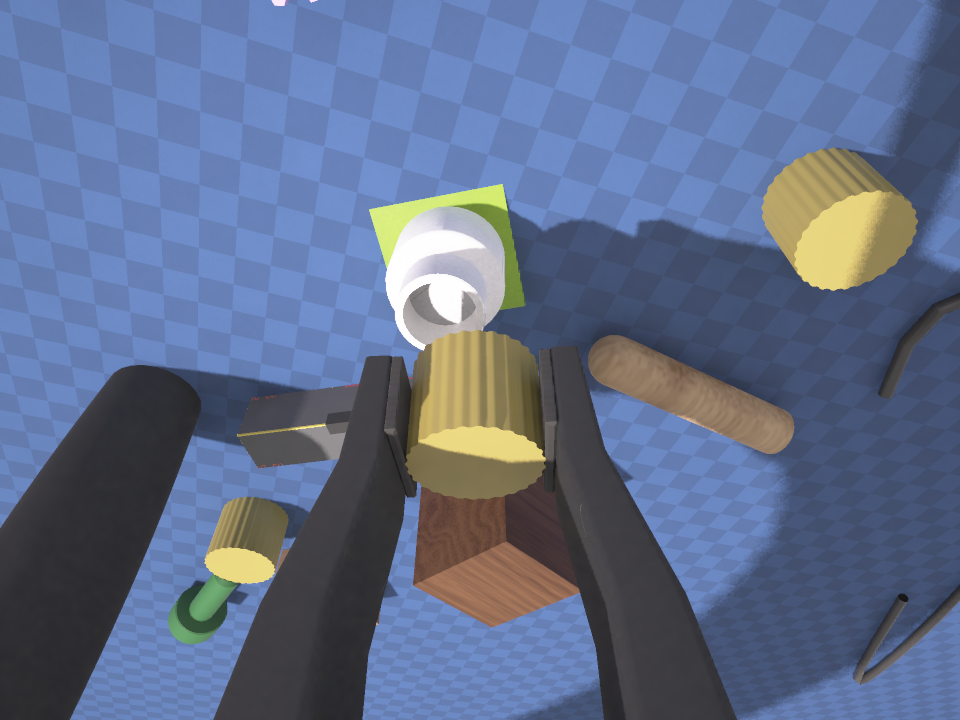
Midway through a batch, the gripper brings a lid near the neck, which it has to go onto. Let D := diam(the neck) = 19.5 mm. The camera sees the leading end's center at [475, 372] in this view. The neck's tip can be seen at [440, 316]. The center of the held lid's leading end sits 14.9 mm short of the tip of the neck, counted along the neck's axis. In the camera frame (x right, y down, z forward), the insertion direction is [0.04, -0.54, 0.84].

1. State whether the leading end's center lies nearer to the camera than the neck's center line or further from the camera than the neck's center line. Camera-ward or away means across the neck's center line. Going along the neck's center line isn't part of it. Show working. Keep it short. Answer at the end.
Leading end at [475, 372], neck at [440, 316]
Gap along the axis ≈ 14.9 mm
Pushed straight on, it lands at [478, 333]
Its miss has a component of 12.8 px further from the camera
Scale that way ≈ 4.06 px/mm
Offset = 12.8 / 4.06 = 3.2 mm
=> Further
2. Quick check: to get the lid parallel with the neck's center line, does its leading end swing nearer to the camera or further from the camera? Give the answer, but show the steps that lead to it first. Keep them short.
Leading end at [475, 372]
20 mm back along its center line: [475, 461]
If it were straight, that would be at [471, 438]
The difference has a component of 25.1 px further from the camera
At about 4.45 px/mm, that's 25.1 / 4.45 = 5.6 mm
Its rear end leans asin(5.6 / 20) = 16° that way, so its leading end points nearer to the camera
=> Further
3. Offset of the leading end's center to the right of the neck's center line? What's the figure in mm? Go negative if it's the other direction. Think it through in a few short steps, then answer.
Leading end at [475, 372], neck at [440, 316]
Gap along the axis ≈ 14.9 mm
Pushed straight on, it lands at [478, 333]
Its miss has a component of 39.8 px to the right
Scale that way ≈ 4.68 px/mm
Offset = 39.8 / 4.68 = 8.5 mm
=> 8.5
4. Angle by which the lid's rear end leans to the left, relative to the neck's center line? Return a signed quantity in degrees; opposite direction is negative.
-4
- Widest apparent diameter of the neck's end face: 92 px
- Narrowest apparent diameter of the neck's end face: 80 px
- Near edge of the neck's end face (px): [444, 275]
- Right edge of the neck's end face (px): [485, 321]
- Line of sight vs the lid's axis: 51°
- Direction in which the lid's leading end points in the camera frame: [0.00, -0.76, 0.65]
